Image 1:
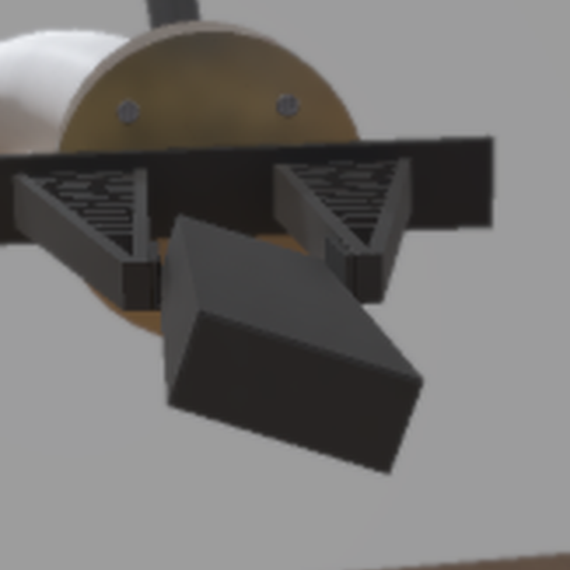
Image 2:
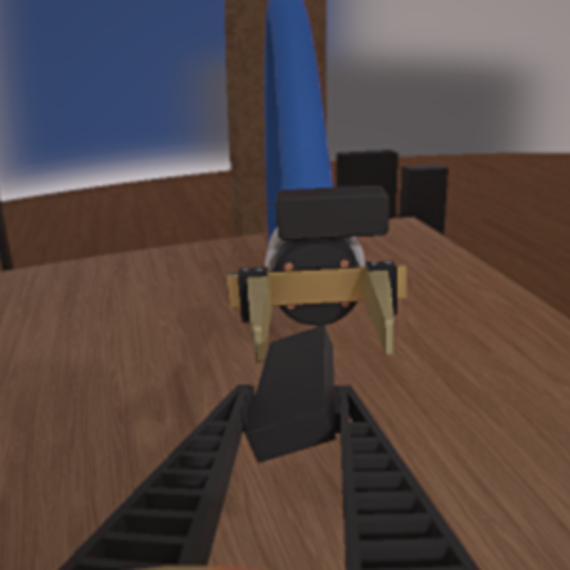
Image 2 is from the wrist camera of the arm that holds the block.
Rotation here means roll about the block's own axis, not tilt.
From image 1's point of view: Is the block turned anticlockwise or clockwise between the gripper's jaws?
clockwise
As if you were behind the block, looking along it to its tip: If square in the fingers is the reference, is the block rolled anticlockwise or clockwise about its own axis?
anticlockwise
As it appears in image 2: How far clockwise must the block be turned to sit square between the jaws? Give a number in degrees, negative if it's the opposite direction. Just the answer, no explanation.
+20
